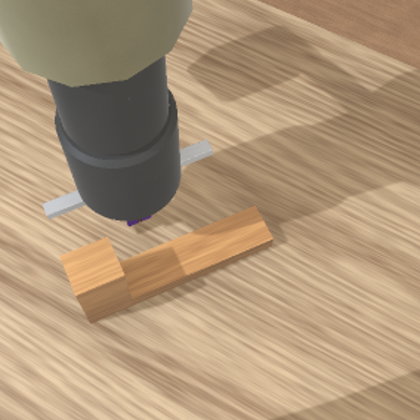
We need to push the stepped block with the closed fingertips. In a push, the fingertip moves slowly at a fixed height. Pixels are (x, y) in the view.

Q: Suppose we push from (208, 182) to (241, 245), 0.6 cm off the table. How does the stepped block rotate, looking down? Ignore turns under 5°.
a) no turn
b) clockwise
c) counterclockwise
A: b
